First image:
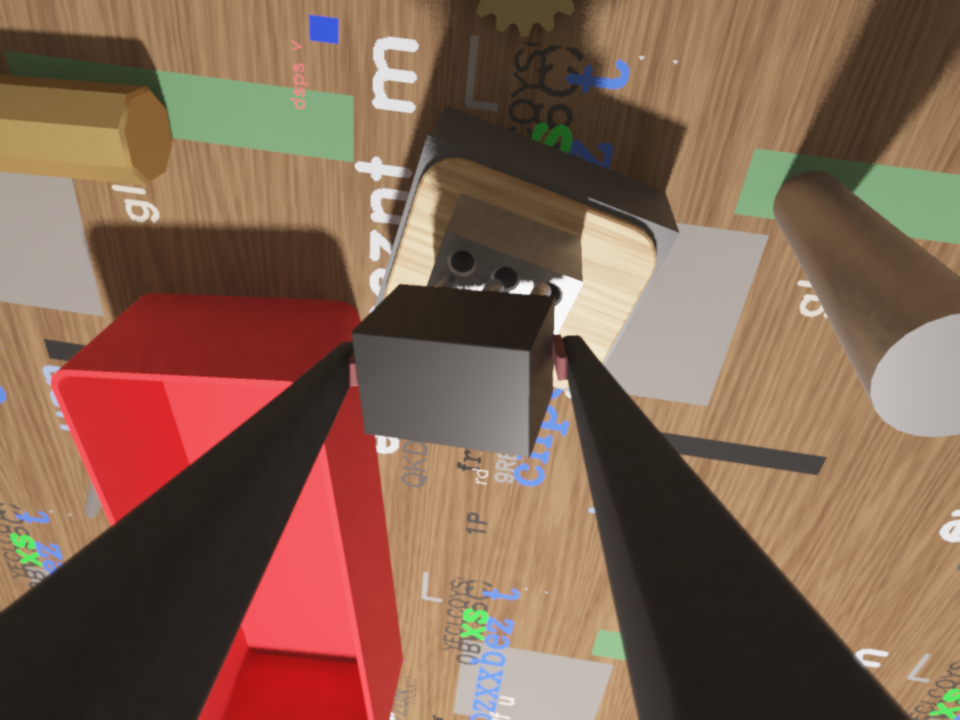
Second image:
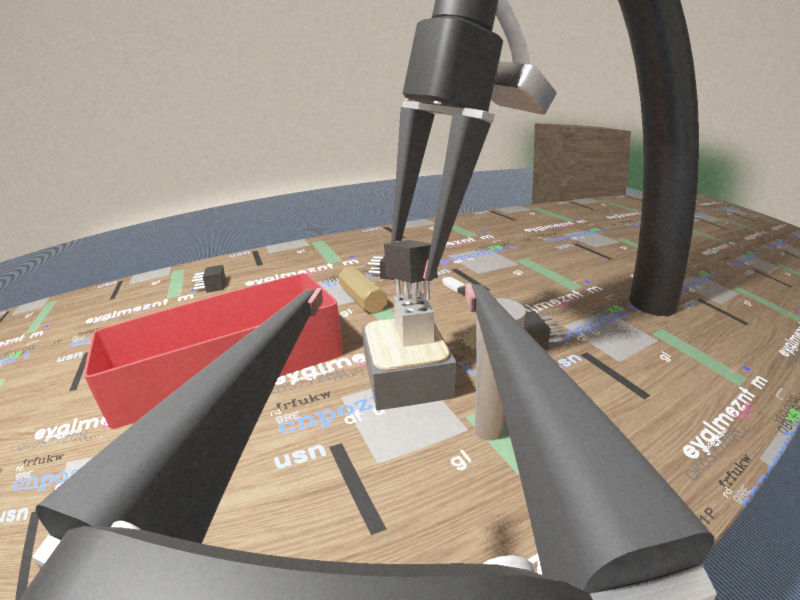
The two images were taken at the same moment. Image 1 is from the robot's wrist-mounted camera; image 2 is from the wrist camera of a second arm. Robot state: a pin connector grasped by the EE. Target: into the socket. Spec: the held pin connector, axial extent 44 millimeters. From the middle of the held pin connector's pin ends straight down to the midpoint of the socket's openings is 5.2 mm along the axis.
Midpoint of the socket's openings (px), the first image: [497, 298]
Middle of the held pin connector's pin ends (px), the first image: [495, 308]
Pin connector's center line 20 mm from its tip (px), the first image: [473, 343]
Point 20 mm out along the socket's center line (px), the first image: [490, 336]
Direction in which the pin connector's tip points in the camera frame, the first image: [0.28, -0.46, 0.84]
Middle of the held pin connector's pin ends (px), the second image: [412, 297]
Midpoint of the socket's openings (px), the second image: [413, 303]
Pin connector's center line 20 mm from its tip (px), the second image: [411, 273]
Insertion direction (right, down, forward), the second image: [0.04, 0.90, 0.44]
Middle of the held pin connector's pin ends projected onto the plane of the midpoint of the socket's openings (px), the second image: [412, 303]
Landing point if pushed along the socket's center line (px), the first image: [497, 299]

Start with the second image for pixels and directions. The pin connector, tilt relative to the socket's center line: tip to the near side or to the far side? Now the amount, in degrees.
10° to the near side

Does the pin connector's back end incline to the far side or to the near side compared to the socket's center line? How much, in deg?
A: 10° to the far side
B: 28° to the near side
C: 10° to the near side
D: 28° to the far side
A

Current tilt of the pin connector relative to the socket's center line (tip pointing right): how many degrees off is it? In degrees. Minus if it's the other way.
1

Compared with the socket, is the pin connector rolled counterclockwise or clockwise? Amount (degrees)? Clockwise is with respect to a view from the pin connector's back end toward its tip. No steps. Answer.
22° counterclockwise

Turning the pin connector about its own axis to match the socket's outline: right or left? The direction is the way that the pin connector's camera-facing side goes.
Left

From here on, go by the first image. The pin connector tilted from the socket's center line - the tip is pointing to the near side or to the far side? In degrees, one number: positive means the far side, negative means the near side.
3
